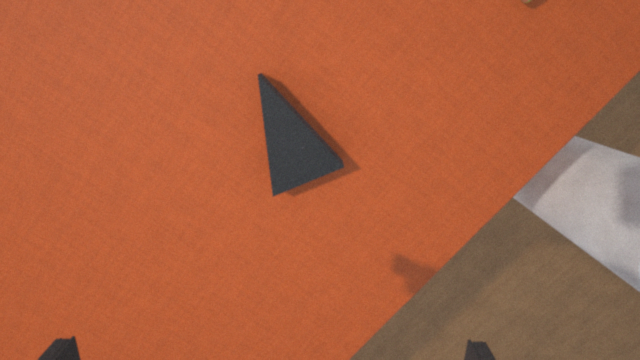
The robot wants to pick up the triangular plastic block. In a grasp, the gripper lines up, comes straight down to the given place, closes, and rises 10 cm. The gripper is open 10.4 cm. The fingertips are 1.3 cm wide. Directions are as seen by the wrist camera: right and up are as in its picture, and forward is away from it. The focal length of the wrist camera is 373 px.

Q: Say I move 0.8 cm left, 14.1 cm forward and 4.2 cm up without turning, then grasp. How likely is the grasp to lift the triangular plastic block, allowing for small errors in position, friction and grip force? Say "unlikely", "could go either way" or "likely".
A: could go either way

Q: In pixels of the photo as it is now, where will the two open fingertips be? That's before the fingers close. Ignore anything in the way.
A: [208, 187] and [368, 189]

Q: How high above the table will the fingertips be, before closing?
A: 0.4 cm

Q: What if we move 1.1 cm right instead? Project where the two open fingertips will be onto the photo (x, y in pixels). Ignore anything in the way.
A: [121, 354] and [505, 357]

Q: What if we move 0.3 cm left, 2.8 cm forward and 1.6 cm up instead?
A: [122, 268] and [423, 272]

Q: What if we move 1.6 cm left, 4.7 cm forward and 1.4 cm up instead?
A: [115, 263] and [378, 266]

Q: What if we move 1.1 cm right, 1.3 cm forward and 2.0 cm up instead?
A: [145, 267] and [484, 271]

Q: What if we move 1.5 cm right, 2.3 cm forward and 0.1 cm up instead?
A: [170, 319] and [483, 321]

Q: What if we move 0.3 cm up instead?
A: [80, 344] and [464, 347]

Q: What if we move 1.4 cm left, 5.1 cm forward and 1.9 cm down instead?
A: [127, 341] and [382, 343]
